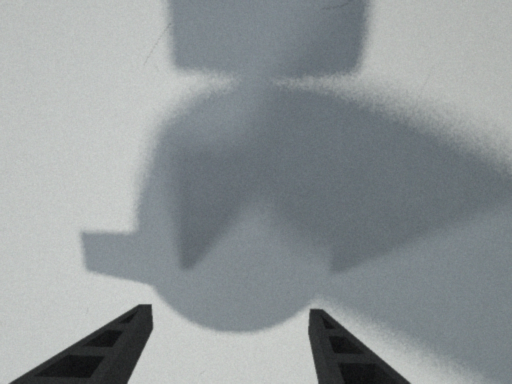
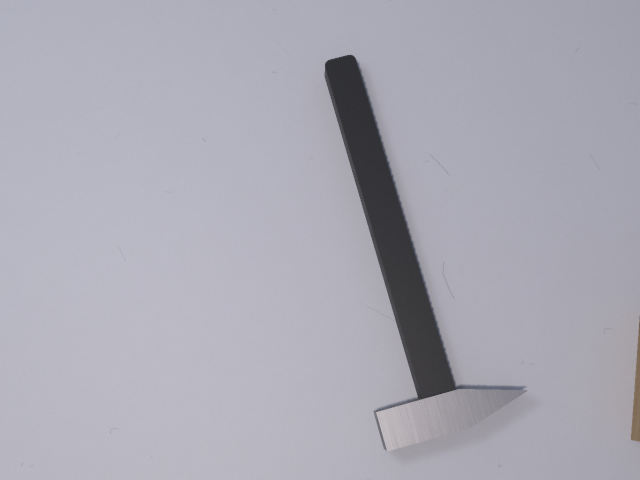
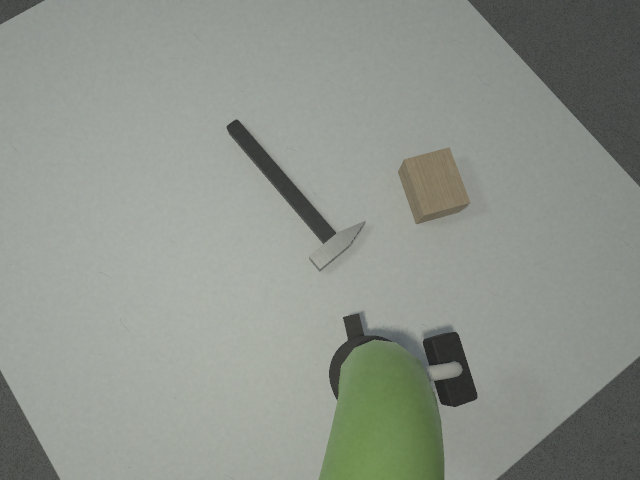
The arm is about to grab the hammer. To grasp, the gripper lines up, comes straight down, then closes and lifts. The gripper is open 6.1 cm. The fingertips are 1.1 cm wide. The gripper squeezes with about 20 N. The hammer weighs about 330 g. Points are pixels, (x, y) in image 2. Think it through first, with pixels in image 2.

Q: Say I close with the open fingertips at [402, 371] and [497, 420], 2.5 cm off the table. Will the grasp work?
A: Way in: clear.
Between the pads: nothing. They close 0.3 cm short of it.
Answer: No.
